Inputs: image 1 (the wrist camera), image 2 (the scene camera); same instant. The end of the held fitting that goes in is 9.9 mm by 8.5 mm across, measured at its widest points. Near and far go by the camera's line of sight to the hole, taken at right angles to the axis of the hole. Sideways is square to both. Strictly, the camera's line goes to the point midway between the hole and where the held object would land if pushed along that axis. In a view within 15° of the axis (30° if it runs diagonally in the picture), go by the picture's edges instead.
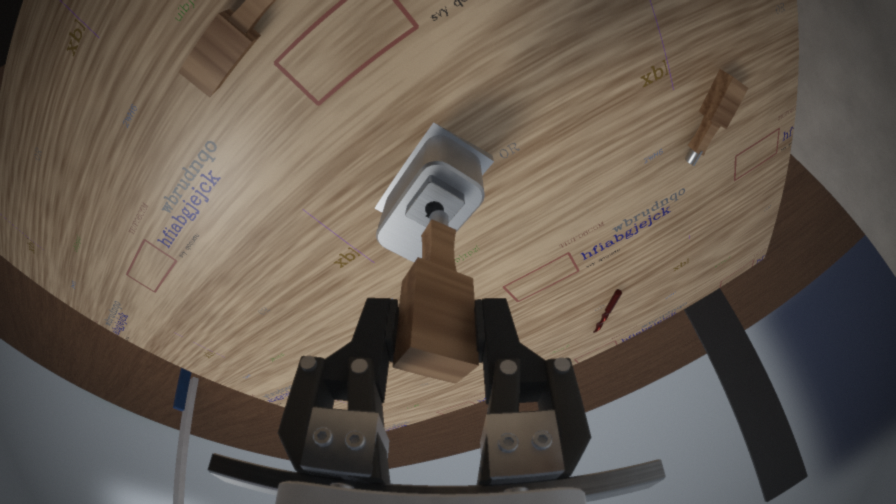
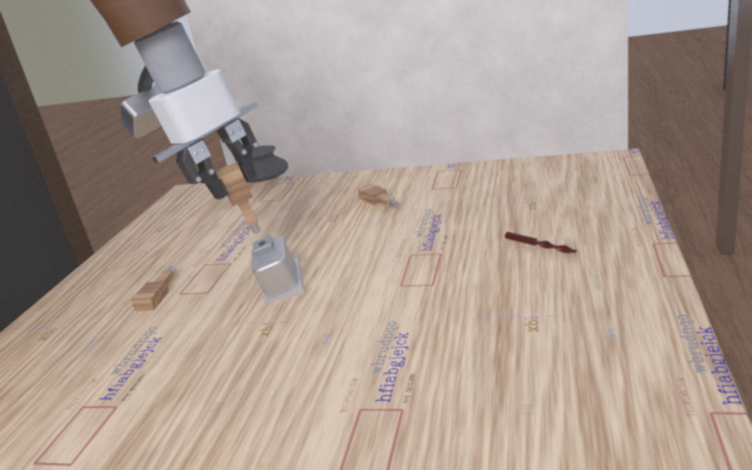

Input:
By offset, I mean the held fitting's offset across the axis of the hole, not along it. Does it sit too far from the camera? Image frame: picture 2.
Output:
Yes.
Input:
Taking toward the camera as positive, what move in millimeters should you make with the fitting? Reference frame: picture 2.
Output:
4.4 mm
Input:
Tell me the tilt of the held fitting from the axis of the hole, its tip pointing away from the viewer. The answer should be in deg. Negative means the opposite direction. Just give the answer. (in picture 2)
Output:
+1.0
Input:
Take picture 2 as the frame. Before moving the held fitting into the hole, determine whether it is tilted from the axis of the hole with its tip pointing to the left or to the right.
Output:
left
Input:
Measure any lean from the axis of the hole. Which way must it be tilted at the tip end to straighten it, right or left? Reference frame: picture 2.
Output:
right
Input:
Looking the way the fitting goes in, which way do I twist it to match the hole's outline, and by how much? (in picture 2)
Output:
Clockwise, 5.9°
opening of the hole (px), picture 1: (434, 209)
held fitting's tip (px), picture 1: (439, 217)
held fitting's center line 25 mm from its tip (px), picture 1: (437, 256)
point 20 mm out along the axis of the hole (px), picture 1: (432, 234)
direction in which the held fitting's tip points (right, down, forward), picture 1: [0.00, -0.67, 0.74]
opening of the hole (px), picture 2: (261, 243)
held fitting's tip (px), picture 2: (257, 231)
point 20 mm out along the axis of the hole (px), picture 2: (253, 226)
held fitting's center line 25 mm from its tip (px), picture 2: (247, 210)
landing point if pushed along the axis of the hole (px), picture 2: (262, 241)
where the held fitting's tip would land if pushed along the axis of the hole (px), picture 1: (440, 203)
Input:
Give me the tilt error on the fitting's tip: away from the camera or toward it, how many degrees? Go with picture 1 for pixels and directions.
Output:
Toward the camera, 1.6°
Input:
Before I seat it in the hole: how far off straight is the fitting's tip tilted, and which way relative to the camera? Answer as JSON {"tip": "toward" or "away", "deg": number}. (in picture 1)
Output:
{"tip": "toward", "deg": 1.6}
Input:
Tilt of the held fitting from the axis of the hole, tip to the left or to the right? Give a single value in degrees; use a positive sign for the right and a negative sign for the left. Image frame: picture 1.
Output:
-1.4
